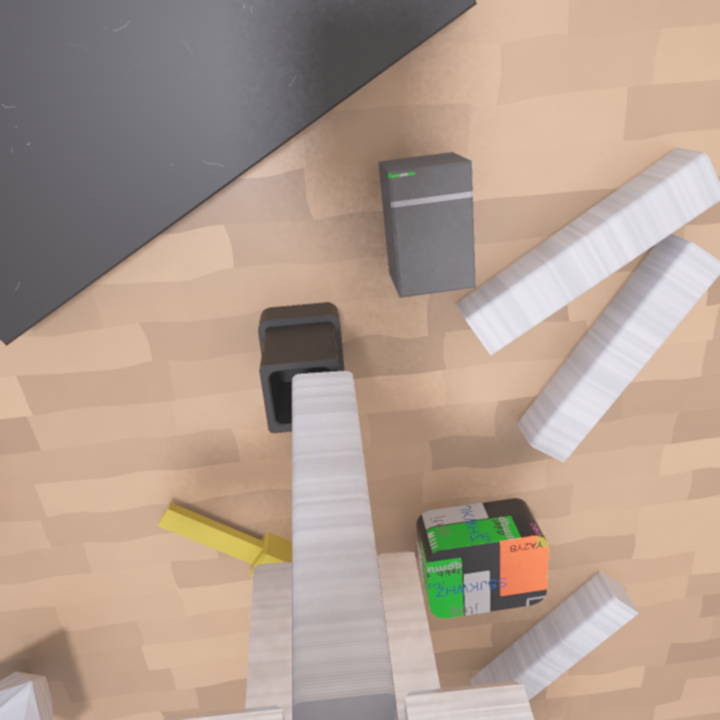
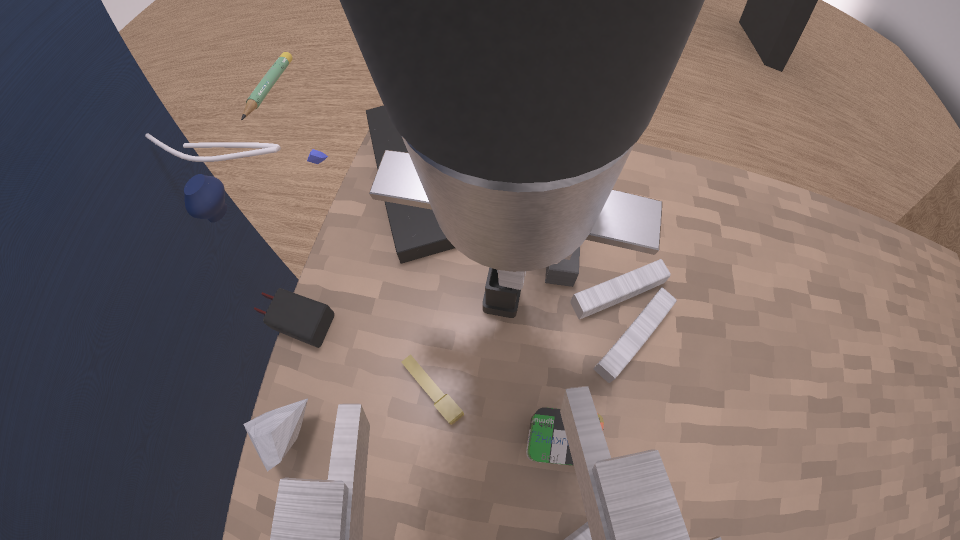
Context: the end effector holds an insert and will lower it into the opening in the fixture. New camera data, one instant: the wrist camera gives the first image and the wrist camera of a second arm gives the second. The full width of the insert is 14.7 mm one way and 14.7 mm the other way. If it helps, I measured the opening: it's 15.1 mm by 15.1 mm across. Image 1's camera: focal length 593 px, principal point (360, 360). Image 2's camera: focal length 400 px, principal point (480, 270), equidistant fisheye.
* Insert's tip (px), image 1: (323, 396)
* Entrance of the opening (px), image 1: (302, 397)
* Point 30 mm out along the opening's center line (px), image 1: (302, 467)
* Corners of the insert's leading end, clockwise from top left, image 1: (291, 374), (352, 370), (354, 415), (296, 420)
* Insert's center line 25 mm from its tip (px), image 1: (328, 471)
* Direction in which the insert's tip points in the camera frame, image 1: [-0.09, -0.60, 0.80]
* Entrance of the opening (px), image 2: (503, 276)
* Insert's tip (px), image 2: (512, 276)
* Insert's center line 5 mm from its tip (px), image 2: (512, 274)
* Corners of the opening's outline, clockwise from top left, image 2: (493, 263), (517, 268), (513, 290), (488, 285)
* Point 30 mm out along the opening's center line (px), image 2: (505, 251)
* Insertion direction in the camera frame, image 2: [0.02, 0.46, 0.89]
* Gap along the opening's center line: 1.7 mm
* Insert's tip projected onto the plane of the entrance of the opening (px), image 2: (512, 277)
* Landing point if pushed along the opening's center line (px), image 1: (323, 392)
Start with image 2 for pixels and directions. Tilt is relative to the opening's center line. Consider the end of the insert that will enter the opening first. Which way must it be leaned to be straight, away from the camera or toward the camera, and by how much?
Toward the camera, 12°
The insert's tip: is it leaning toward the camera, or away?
away
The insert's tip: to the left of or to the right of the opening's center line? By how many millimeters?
5.4 mm right
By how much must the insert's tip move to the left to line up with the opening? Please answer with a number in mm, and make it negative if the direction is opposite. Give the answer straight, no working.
5.4
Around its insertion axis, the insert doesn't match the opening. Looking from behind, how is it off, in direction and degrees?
Clockwise by 2°
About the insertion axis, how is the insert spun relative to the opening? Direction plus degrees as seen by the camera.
CW 2°
